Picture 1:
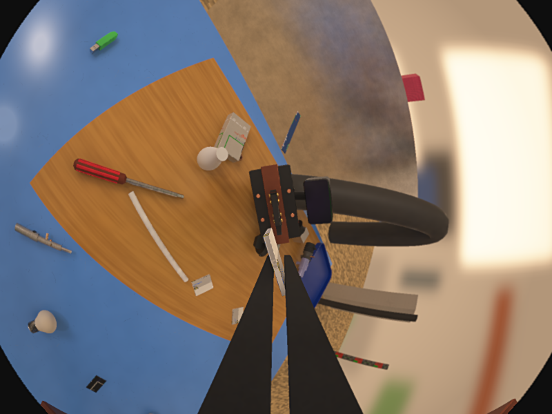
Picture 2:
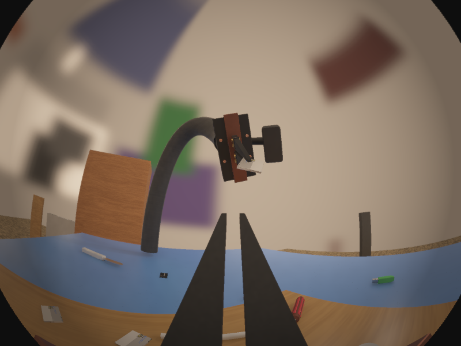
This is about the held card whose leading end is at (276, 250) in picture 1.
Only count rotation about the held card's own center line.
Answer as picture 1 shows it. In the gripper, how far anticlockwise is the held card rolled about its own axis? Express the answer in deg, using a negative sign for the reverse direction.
16
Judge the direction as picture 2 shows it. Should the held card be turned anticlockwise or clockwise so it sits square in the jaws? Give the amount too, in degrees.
16 deg anticlockwise
